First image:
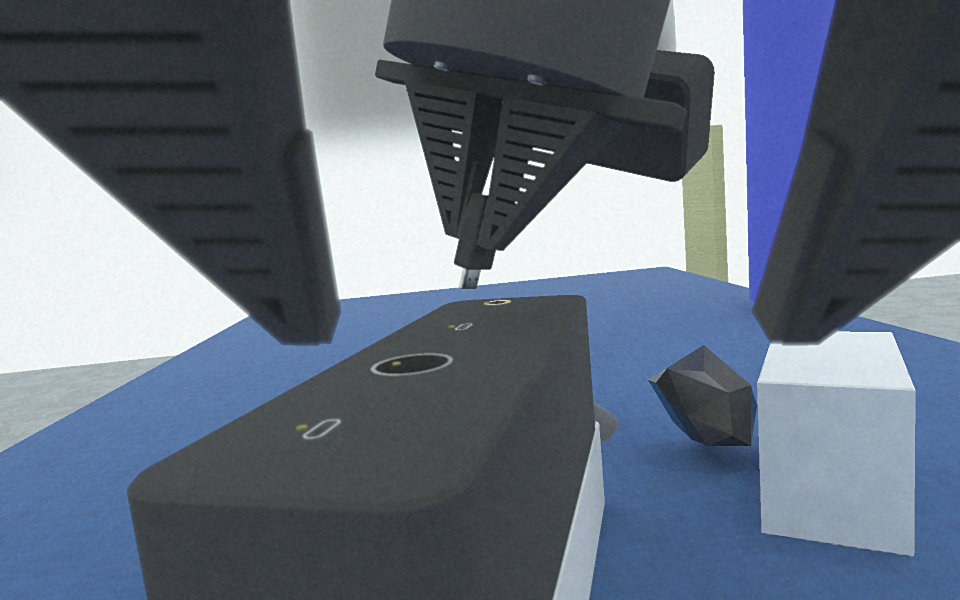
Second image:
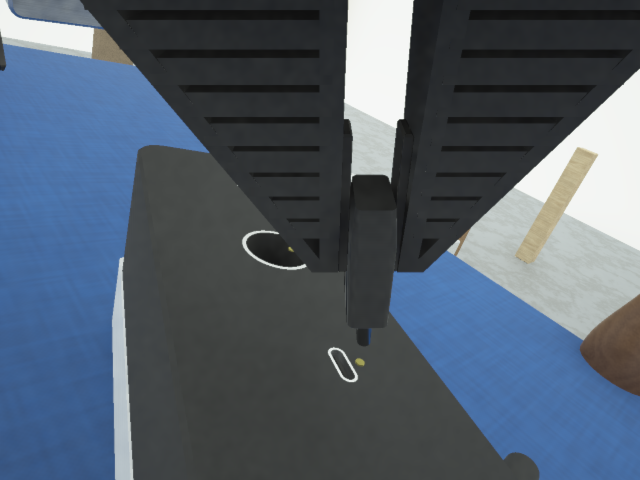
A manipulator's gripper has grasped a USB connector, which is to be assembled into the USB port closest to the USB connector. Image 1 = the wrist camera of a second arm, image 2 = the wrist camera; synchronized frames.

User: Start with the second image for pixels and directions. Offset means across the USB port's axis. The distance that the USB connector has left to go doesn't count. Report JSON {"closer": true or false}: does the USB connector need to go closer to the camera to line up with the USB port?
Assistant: {"closer": false}
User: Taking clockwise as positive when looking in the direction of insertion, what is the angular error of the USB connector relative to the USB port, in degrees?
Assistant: 22°
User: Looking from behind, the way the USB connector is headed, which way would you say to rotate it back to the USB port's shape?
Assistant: Counterclockwise.
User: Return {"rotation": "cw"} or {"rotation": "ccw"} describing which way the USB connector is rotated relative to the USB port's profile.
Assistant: {"rotation": "cw"}
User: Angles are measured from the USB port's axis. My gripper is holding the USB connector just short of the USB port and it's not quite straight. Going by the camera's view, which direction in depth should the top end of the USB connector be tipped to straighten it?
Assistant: Away from the camera
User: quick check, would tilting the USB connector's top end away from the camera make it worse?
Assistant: no
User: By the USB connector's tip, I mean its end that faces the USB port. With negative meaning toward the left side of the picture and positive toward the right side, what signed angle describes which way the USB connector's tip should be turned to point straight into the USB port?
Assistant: -13°
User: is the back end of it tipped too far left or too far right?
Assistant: left
